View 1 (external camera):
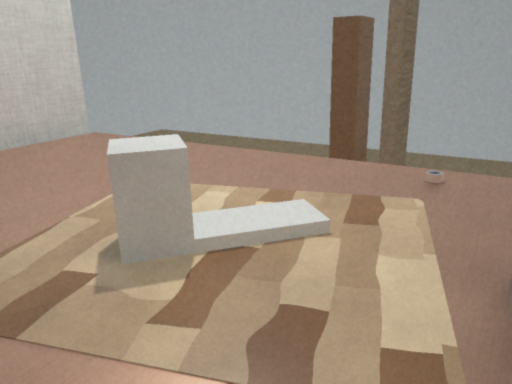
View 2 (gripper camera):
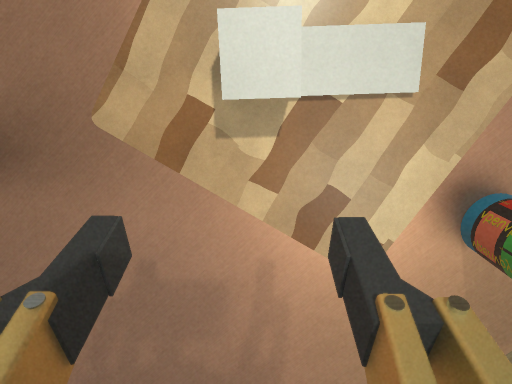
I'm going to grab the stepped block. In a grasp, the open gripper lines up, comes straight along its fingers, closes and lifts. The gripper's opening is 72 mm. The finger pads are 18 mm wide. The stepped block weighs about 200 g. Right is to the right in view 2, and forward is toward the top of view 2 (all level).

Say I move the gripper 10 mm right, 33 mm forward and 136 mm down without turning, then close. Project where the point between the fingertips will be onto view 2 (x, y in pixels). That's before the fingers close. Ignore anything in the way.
(258, 116)

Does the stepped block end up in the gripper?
No

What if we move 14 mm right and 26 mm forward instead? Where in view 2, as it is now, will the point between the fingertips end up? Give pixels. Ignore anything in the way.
(269, 166)

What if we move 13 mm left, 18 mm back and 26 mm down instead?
(205, 248)

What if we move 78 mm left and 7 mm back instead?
(14, 253)
